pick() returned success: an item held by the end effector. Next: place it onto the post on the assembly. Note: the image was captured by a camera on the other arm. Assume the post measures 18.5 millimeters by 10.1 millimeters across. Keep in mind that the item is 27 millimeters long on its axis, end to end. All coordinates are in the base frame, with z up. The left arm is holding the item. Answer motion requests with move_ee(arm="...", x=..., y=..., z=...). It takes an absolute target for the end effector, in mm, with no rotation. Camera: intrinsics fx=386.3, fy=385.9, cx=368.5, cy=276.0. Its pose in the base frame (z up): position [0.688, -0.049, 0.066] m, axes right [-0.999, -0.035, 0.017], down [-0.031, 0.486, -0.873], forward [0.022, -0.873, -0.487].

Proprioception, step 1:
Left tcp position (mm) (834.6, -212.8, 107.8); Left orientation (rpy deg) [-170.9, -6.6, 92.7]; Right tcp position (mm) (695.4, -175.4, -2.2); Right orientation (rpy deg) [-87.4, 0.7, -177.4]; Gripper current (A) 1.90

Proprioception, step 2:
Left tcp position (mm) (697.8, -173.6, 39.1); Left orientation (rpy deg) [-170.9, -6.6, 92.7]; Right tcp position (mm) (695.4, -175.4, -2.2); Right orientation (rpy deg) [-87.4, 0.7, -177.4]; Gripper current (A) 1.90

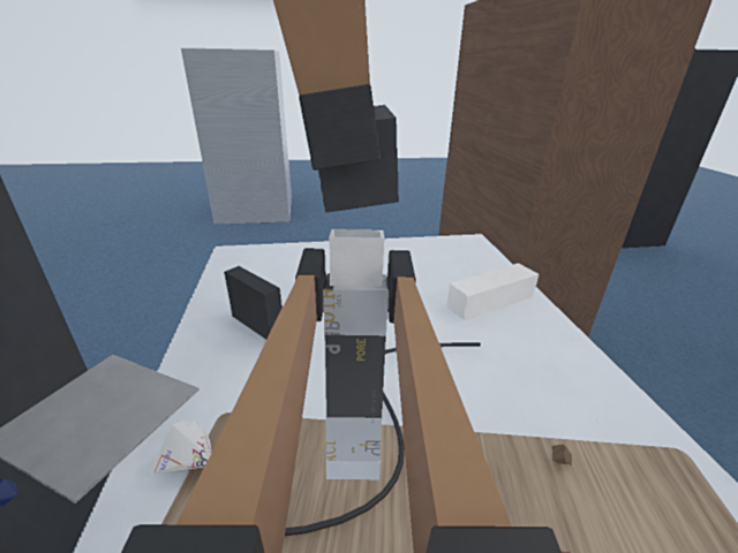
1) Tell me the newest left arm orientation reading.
[-170.9, -6.6, 92.7]
